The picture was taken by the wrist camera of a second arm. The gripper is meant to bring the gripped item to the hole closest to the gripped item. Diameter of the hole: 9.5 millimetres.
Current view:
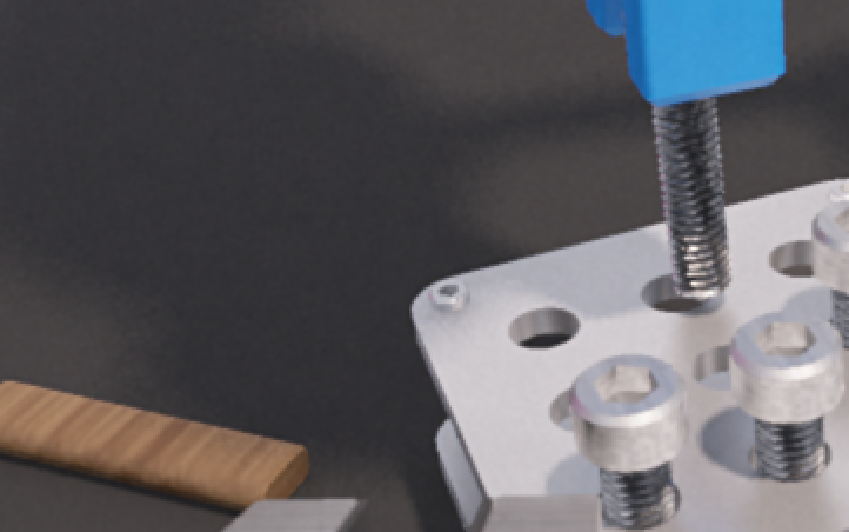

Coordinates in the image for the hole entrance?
(676, 292)
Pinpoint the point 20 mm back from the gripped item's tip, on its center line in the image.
(687, 142)
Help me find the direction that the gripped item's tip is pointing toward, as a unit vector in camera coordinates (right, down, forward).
[0.10, 0.90, 0.43]
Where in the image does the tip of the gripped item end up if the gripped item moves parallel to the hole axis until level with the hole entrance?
(704, 303)
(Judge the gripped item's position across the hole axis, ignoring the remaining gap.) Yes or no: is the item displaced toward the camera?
Yes
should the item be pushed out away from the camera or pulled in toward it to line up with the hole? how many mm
pushed out away from the camera, 3.1 mm
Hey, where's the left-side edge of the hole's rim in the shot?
(640, 295)
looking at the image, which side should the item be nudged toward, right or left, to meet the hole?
left
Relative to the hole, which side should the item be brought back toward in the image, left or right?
Left
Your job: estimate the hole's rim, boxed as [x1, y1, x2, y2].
[640, 273, 711, 313]
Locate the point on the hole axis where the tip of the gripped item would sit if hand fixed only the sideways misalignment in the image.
(674, 273)
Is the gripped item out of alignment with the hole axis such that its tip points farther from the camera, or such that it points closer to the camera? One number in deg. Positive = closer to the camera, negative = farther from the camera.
6
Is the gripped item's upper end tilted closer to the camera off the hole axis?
no
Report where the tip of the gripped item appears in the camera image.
(702, 284)
